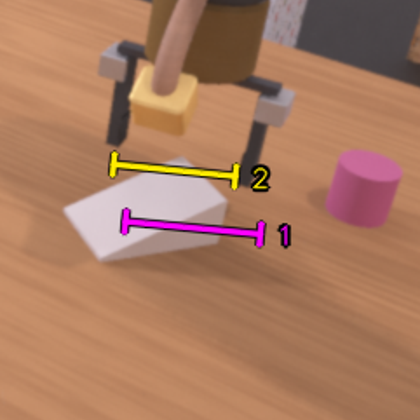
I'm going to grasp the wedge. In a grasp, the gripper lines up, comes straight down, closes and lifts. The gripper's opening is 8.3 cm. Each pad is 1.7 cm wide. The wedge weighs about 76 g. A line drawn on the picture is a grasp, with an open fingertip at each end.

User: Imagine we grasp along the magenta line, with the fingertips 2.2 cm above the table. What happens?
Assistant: It slips out as the fingers close.
